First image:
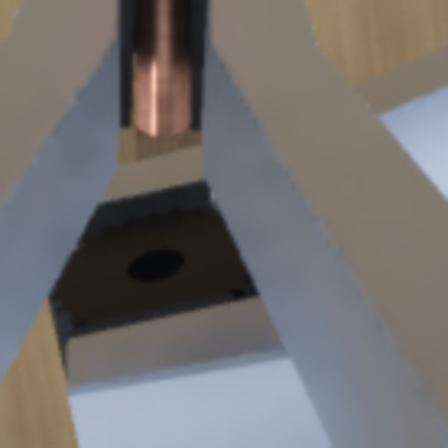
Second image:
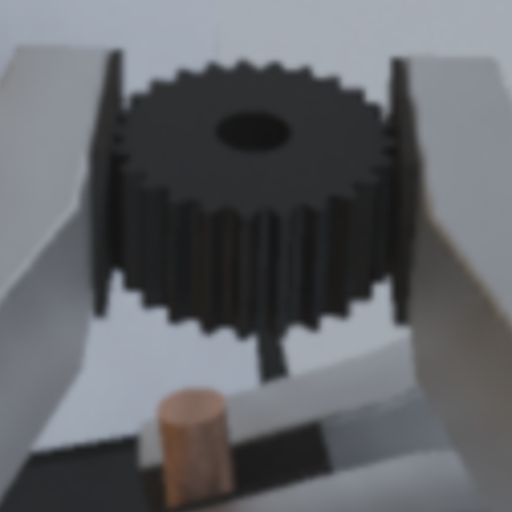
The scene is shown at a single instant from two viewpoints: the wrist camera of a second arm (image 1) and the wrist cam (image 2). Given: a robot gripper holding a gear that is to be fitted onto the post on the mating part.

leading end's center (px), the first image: [155, 265]
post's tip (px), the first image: [162, 120]
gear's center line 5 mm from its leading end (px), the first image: [163, 303]
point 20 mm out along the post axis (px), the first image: [160, 264]
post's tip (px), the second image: [191, 405]
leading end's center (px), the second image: [250, 247]
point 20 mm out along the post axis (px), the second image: [167, 207]
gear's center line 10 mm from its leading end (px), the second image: [252, 156]
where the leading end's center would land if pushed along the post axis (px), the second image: [266, 392]
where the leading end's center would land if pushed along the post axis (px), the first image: [157, 153]
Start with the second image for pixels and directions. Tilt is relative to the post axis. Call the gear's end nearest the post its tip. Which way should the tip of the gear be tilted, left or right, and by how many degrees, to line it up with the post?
Right, 6 degrees
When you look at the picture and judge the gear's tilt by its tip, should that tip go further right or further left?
The tip should go further right.
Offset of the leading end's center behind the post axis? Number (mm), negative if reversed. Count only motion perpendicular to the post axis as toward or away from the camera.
+0.5
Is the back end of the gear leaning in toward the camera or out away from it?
toward
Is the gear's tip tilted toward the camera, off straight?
No.
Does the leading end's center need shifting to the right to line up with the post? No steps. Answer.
no
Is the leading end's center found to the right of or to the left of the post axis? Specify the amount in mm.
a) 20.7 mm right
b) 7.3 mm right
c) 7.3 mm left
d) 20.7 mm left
b
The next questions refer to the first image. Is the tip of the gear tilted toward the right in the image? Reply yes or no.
no
